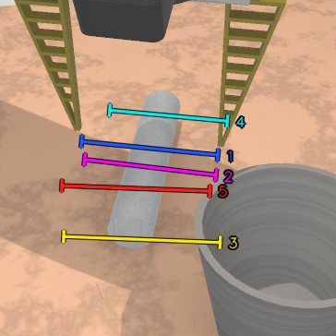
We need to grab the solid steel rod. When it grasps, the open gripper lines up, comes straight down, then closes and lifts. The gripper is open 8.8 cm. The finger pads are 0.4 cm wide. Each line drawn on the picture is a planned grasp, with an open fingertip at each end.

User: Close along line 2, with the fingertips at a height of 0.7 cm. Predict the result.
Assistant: It's held firmly, and lifts cleanly.
